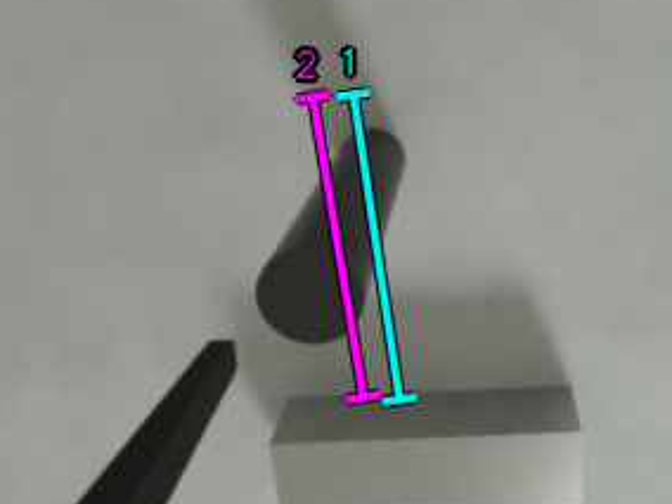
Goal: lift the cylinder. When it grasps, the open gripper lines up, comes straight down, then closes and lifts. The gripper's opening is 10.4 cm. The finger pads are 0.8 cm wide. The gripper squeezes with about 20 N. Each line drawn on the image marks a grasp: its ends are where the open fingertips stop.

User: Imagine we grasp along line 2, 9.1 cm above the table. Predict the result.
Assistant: It's held firmly, and lifts cleanly.
